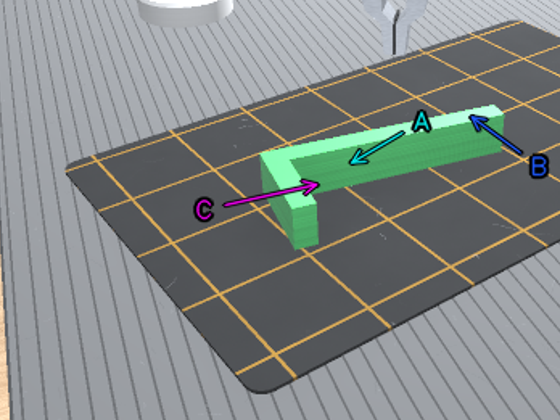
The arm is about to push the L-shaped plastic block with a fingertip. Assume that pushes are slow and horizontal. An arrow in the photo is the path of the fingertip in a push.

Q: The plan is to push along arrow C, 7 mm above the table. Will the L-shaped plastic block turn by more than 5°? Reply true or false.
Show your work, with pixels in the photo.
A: The push goes from [225, 205] to [316, 184].
In the photo, it goes mostly right.
The center of mass is at [365, 163]. Projected to the push's height, it's at [365, 173].
The push's line passes through the center of mass.
Pushing right, through the center of mass, slides it with almost no turn.
Answer: false
